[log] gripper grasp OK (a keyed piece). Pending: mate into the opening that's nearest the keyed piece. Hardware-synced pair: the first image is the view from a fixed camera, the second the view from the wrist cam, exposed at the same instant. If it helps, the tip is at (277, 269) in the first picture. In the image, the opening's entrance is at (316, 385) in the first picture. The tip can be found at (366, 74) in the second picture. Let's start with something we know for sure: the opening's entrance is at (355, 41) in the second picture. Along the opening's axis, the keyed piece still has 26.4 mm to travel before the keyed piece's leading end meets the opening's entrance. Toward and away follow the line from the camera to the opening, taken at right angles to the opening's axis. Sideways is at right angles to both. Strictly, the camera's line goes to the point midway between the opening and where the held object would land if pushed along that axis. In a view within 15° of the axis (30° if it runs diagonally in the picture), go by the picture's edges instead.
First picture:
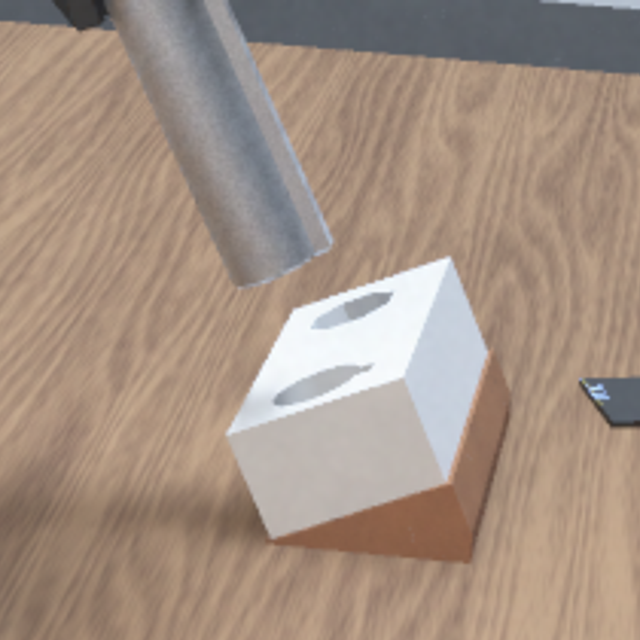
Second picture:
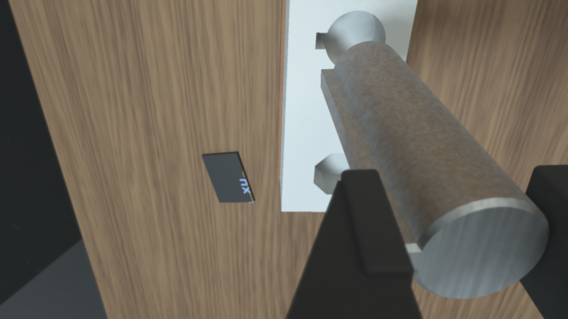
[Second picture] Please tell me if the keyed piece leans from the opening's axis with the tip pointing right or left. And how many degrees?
Left, 1°
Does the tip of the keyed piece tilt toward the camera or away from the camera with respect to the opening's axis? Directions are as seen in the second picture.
Toward
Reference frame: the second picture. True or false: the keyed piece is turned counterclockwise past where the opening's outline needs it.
True
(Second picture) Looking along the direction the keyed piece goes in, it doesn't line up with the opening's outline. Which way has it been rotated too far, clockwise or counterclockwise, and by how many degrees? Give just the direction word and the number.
counterclockwise 3
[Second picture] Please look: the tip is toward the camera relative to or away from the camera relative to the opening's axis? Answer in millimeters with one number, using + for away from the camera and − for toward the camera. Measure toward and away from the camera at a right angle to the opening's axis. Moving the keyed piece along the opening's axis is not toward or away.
0.7
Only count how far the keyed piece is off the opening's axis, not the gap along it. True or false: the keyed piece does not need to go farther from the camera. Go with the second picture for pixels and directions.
True
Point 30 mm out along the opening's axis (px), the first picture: (263, 259)
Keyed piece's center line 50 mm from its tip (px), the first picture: (179, 51)
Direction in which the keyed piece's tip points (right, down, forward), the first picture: [0.37, 0.85, 0.37]
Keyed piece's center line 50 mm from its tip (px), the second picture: (428, 173)
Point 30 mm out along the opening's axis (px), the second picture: (374, 72)
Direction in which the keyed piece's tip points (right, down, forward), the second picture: [-0.07, -0.54, 0.84]
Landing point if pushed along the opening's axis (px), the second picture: (350, 47)
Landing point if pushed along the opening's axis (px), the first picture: (323, 380)
